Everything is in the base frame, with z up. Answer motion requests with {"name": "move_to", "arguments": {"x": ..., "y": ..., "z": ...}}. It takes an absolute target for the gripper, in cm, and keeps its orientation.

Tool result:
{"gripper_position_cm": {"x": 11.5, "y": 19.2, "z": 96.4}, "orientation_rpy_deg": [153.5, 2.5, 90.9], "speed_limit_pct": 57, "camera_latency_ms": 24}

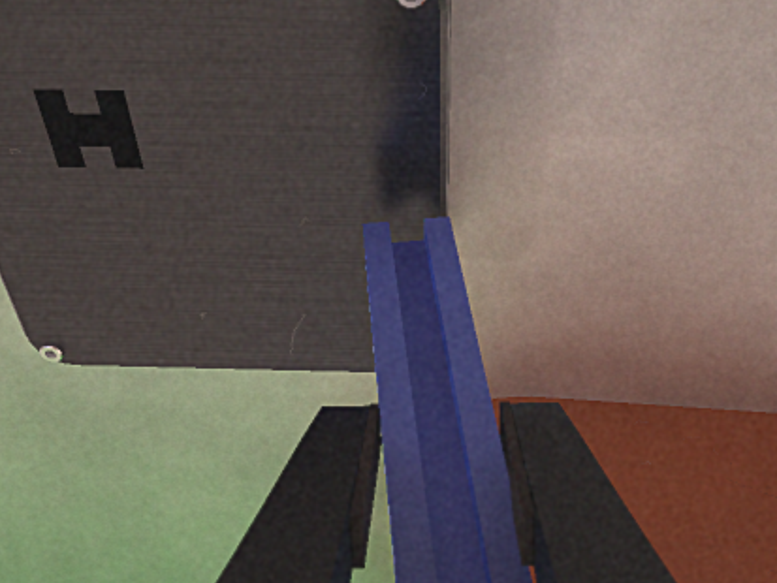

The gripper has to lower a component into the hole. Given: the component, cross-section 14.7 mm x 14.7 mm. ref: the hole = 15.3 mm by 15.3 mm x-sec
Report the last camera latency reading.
24 ms

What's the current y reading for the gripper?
19.2
